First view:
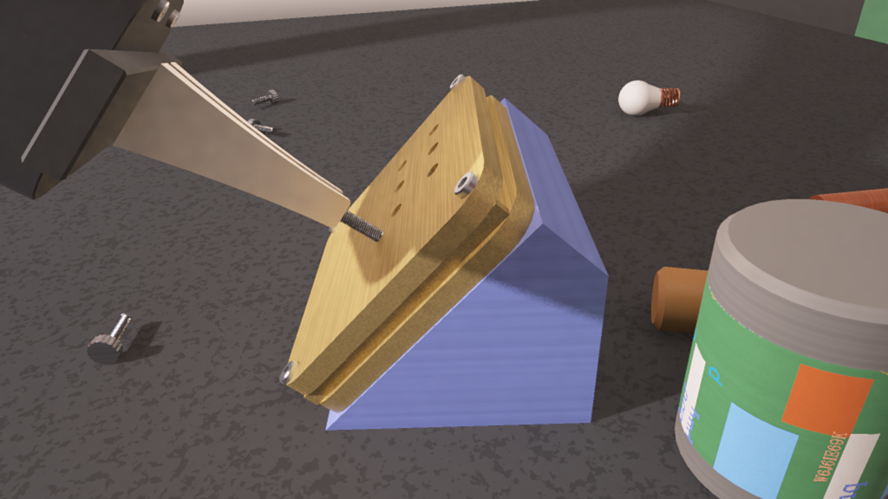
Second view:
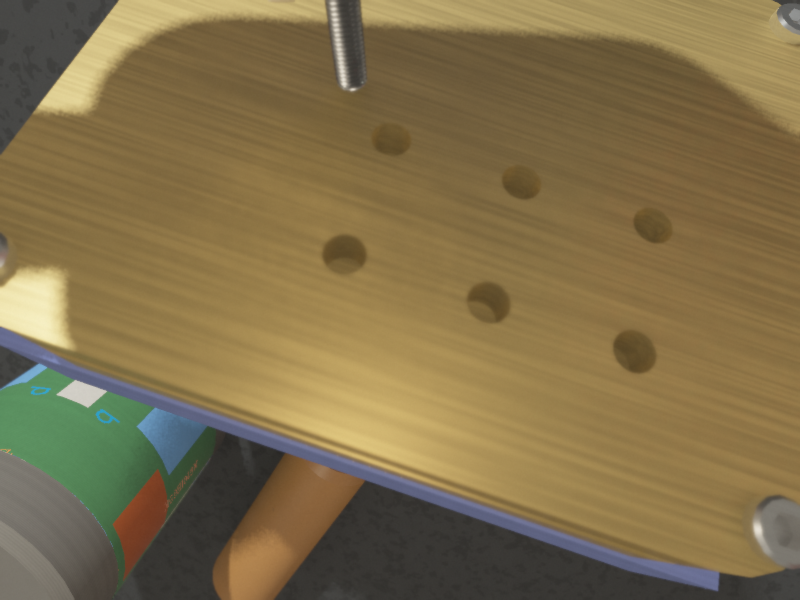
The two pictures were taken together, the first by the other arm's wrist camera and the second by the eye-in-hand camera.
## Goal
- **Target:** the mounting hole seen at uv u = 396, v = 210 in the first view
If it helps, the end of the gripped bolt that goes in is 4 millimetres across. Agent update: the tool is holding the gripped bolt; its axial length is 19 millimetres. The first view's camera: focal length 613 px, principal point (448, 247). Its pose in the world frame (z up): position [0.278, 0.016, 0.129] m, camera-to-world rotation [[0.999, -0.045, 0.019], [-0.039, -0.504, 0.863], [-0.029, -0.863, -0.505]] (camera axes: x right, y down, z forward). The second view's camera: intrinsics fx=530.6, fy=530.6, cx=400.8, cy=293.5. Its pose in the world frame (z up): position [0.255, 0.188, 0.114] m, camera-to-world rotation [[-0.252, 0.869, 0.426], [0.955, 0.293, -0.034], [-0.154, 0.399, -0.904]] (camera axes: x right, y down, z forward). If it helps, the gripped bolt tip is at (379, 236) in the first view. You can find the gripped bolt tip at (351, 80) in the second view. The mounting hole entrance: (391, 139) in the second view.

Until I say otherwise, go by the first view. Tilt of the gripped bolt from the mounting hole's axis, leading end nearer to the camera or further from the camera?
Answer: Further
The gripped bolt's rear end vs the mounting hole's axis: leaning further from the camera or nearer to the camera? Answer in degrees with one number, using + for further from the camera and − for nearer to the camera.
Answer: -6
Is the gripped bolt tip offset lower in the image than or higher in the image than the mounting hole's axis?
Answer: Lower
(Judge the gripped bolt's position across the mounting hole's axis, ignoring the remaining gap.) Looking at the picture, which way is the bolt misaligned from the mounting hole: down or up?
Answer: Down
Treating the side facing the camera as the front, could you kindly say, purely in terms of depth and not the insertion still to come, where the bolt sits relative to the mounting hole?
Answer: In front of it
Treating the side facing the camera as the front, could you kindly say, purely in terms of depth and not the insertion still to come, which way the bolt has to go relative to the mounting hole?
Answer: Toward the back
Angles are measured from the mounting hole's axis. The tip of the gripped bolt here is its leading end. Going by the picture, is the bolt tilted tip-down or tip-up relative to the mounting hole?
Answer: tip-up
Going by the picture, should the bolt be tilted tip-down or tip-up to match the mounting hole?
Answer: tip-down
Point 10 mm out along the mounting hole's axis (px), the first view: (368, 190)
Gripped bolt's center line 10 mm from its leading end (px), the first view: (350, 219)
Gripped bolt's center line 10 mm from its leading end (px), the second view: (343, 8)
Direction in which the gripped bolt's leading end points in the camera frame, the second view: [0.01, 0.44, 0.90]
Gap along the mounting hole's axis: 0 mm
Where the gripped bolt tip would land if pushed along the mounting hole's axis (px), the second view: (351, 82)
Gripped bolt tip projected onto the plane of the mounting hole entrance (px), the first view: (380, 237)
